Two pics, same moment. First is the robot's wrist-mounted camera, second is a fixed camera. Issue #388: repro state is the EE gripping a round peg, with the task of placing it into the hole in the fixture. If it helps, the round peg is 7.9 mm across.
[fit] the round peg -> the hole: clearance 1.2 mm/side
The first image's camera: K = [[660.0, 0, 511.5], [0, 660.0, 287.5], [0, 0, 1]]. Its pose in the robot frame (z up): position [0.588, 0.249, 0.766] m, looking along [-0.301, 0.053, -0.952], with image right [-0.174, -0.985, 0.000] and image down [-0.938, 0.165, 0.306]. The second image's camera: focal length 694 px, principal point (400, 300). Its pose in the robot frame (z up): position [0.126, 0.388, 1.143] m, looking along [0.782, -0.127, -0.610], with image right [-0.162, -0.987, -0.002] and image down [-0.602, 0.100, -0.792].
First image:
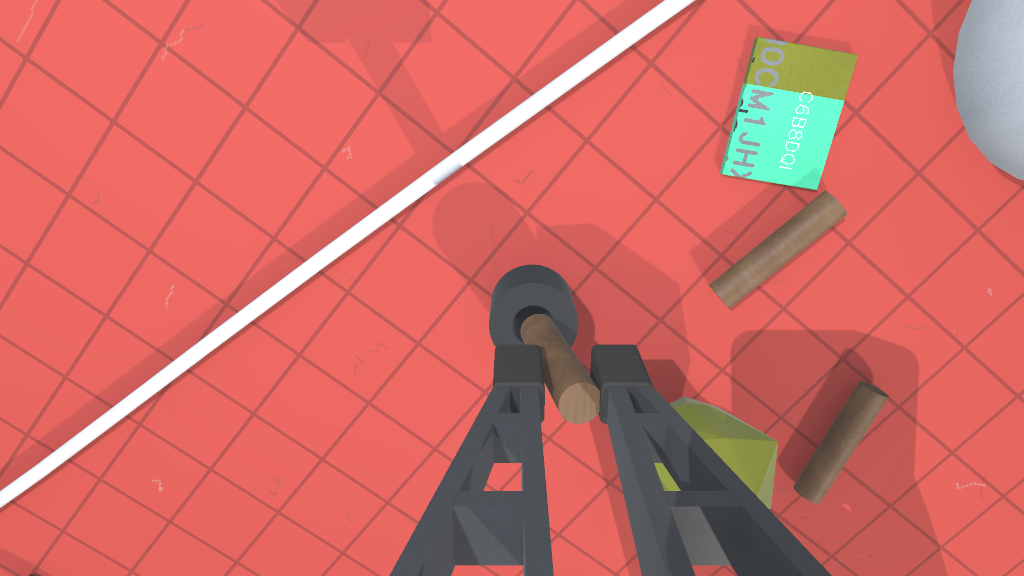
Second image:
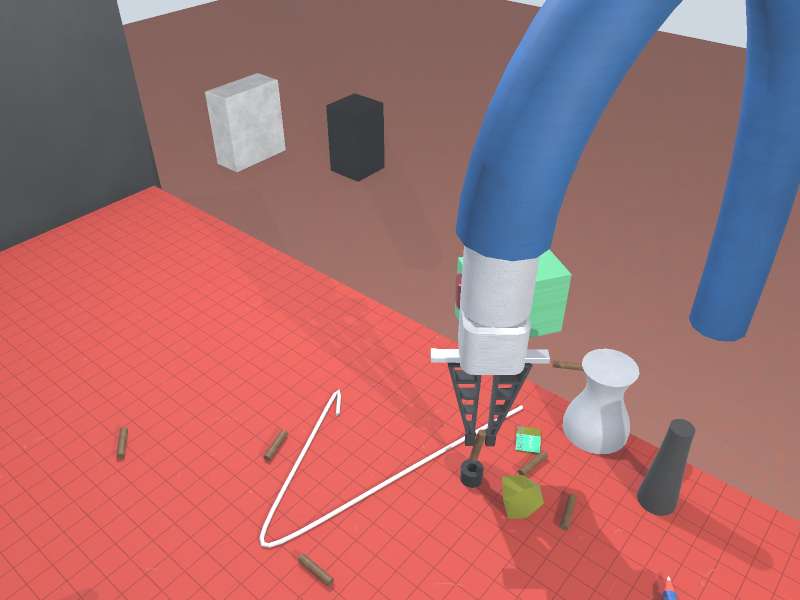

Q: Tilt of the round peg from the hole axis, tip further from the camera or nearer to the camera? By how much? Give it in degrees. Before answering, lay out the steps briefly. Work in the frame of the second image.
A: If it were straight, the round peg would be seen about 40° from end-on
It's seen about 43° from end-on
Its rear end leans 43 - 40 = 3° further from the camera, so its tip points nearer to the camera
So: Nearer, 3 deg
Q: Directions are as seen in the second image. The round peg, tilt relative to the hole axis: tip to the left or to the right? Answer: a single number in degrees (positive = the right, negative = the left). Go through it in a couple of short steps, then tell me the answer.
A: Tip at (473, 458)
30 mm back along its center line: (481, 436)
If it were straight, that would be at (475, 436)
The difference has a component of 5.6 px to the right
At about 1.11 px/mm, that's 5.6 / 1.11 = 5.0 mm
Its rear end leans asin(5.0 / 30) = 10° that way, so its tip points to the left
So: -10
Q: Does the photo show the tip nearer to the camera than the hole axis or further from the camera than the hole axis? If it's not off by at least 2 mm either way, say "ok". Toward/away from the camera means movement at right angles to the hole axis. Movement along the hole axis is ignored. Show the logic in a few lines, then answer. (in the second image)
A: The second image: tip at (473, 458), hole at (472, 467)
The first image: tip at (537, 330), hole at (533, 325)
Let g be the gap along the axis, d the offset away from the second image's camera, and s the offset to the right in the second image
s ≈ 0.2 mm
In the second image it looks 8.9 mm out along the axis: 0.63 g + 0.78 d = 8.9
In the first image it looks 1.2 mm out along the axis: 0.36 g - 0.91 d + 0.22 s = 1.2
Solving: g = 10.5 mm, d = 2.9 mm
So: Further
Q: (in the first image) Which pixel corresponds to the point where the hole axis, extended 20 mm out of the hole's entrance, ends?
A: (536, 359)
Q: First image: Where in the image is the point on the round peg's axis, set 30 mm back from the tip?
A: (572, 389)
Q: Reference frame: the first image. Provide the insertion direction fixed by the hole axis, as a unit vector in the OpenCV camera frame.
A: [0.00, -0.31, 0.95]
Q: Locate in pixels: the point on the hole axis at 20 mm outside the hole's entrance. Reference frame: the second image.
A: (473, 453)
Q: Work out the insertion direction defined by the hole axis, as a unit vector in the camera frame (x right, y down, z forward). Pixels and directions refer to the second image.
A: [0.00, 0.79, 0.61]
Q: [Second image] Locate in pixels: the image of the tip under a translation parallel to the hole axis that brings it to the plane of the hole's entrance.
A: (472, 465)
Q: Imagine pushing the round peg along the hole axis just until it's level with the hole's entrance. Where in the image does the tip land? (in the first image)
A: (536, 314)
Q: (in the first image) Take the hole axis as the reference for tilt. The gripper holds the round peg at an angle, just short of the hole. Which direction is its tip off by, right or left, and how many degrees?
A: Left, 10 degrees
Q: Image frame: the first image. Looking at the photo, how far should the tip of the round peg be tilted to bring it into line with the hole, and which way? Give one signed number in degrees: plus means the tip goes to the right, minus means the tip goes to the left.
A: 10°
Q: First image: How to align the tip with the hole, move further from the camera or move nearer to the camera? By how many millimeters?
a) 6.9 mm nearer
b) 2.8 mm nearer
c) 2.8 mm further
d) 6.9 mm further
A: c
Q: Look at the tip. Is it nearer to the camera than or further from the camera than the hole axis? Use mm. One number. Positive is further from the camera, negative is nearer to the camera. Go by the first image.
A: -2.8
